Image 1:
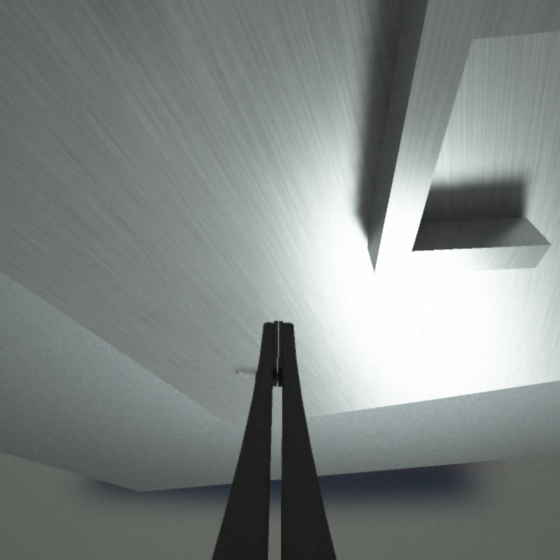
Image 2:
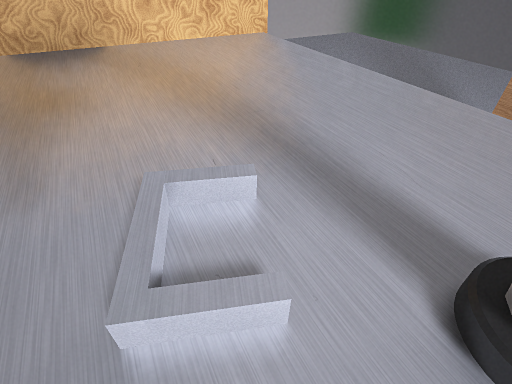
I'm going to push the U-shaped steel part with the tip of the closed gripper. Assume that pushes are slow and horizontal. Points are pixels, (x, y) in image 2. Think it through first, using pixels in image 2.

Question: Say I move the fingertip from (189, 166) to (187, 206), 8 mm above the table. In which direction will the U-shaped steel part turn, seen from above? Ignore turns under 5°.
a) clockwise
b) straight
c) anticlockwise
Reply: Center of mass: (184, 236)
The line of the push goes through the center of mass.
That leaves almost no lever to turn it.
Answer: b
